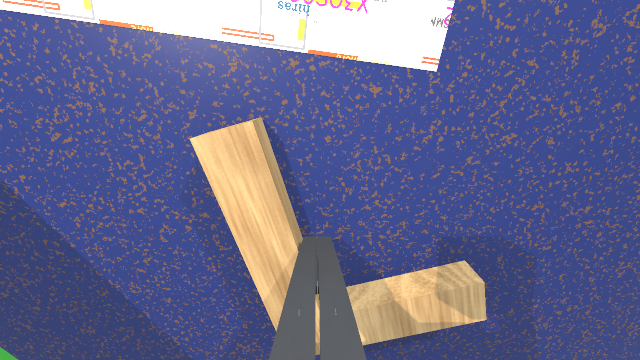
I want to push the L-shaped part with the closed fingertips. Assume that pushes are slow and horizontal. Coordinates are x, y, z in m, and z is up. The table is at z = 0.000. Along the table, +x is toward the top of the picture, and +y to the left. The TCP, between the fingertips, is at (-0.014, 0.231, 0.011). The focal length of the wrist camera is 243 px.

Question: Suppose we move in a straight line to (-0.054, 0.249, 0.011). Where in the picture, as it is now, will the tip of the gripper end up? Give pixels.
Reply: (286, 301)

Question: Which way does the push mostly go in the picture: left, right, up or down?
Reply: down

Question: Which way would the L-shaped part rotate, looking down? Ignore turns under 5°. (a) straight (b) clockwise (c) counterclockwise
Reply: c

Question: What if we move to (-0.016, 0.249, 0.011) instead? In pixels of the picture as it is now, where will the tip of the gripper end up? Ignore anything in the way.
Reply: (282, 243)

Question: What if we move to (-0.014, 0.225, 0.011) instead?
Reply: (328, 239)
